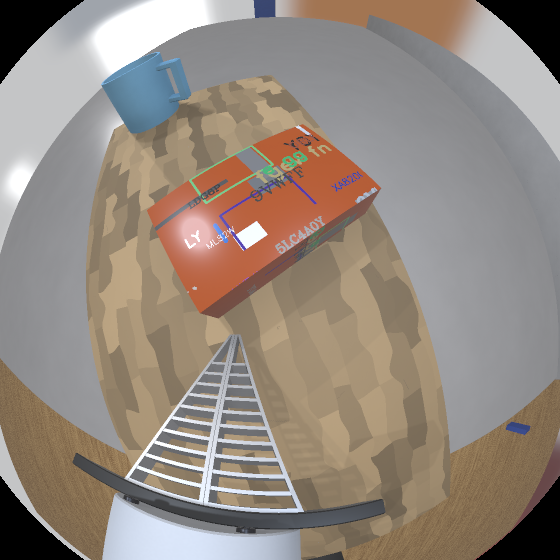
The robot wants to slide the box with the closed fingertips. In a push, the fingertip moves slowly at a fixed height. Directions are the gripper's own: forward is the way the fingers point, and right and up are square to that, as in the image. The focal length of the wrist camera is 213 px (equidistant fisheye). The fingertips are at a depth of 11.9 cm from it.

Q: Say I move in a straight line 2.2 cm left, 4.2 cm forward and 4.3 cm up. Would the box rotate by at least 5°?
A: Yes
